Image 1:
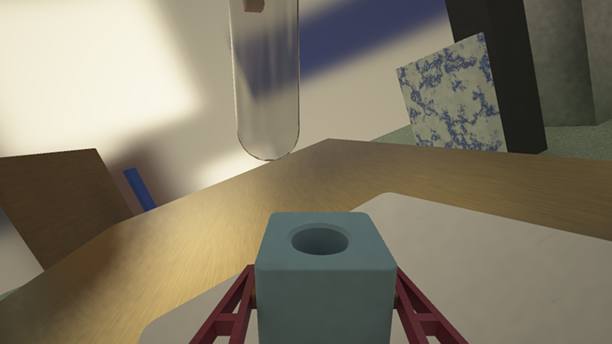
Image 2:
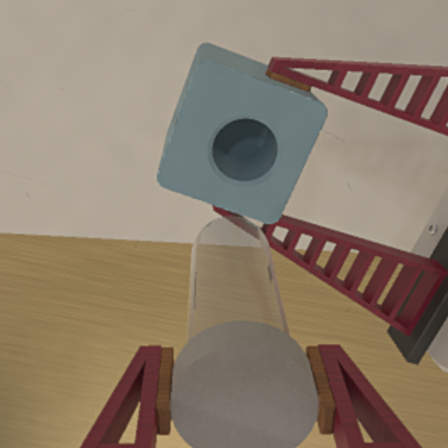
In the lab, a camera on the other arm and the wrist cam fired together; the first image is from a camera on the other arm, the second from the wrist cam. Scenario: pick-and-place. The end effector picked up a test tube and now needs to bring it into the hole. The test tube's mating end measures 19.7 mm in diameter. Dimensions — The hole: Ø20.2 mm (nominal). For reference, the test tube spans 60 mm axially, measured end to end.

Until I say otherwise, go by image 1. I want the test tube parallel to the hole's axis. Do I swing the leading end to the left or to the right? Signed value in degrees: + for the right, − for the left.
0
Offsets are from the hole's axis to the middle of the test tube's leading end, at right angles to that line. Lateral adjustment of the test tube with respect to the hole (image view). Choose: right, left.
Right
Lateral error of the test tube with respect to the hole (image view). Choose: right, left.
Left
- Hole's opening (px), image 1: [319, 237]
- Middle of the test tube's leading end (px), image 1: [269, 160]
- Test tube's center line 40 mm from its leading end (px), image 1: [264, 24]
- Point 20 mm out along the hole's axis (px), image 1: [320, 182]
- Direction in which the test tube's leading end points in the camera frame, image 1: [0.00, 0.97, 0.24]
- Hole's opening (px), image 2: [245, 151]
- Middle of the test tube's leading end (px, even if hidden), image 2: [229, 238]
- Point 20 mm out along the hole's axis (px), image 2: [250, 173]
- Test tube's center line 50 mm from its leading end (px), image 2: [240, 364]
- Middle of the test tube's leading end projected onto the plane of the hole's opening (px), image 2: [225, 199]
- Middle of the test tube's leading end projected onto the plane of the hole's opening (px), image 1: [272, 236]
